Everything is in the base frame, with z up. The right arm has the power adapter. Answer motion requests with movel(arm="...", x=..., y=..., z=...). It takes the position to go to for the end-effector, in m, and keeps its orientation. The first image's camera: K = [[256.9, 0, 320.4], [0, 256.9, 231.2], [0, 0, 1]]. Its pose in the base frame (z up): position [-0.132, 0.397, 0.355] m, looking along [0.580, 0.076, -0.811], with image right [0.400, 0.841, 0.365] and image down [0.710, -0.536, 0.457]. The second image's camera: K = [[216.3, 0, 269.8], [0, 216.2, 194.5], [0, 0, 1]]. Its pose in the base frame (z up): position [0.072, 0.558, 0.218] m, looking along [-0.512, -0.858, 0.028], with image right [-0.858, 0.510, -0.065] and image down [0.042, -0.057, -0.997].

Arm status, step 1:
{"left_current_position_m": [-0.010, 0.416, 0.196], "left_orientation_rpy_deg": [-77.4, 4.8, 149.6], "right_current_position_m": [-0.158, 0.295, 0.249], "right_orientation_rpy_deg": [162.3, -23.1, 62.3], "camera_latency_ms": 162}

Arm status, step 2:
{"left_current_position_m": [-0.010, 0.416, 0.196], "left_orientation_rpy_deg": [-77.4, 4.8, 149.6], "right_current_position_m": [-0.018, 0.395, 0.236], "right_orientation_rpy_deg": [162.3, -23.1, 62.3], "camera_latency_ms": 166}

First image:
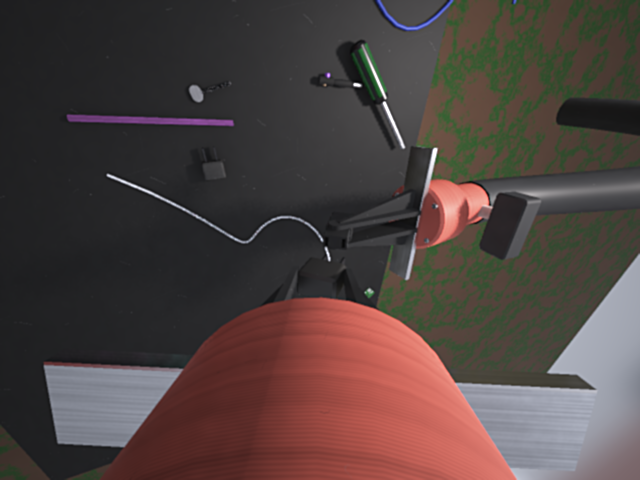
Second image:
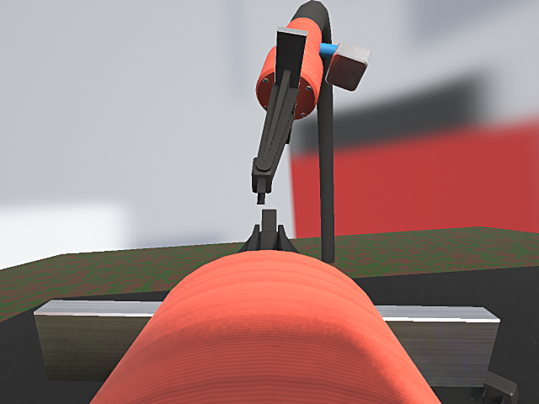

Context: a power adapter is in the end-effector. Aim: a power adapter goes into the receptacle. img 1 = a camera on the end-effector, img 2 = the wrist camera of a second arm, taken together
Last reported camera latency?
166 ms
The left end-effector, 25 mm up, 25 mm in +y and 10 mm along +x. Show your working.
Now at [-0.010, 0.416, 0.196]
Move by [0.010, 0.025, 0.025]
x: -0.010 + 0.010 = 0.000
y: 0.416 + 0.025 = 0.441
z: 0.196 + 0.025 = 0.221
Final answer: movel(arm="left", x=0.000, y=0.441, z=0.221)
